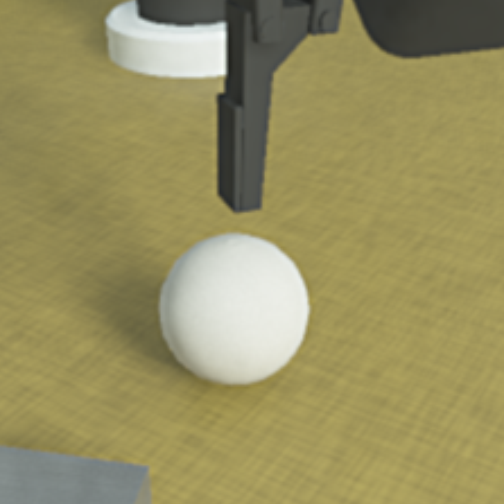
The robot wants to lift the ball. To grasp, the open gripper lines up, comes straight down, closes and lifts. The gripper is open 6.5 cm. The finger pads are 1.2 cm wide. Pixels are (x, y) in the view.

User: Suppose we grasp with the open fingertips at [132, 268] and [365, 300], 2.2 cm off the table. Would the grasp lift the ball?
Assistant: Yes.
